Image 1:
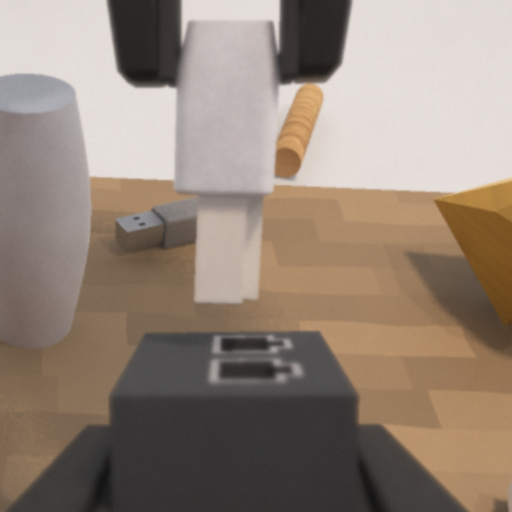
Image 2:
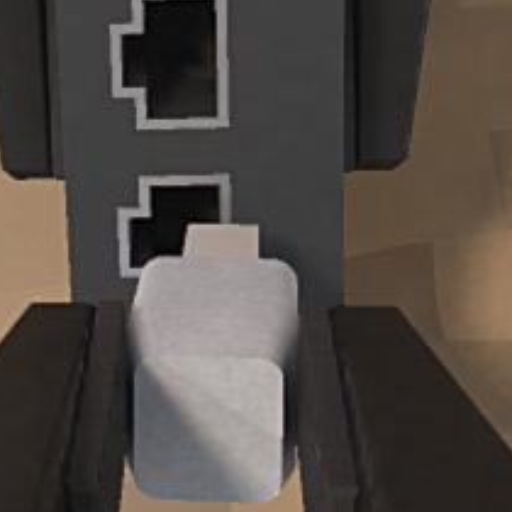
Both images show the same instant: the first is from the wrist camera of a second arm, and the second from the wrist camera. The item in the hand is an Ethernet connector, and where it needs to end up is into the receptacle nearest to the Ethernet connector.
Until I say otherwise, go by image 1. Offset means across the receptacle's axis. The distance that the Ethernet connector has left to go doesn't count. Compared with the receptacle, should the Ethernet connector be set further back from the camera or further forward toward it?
Further forward

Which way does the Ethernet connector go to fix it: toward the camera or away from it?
Toward the camera, 1.6 mm.

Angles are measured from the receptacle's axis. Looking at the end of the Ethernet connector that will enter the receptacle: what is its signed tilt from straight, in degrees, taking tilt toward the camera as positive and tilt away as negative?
-5°

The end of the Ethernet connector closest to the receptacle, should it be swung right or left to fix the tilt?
It should be swung right.

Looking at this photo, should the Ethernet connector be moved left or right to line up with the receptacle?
It should be moved right.

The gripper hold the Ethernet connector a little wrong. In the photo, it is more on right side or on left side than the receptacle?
Left side

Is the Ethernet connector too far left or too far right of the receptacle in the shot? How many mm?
Left, 3.5 mm
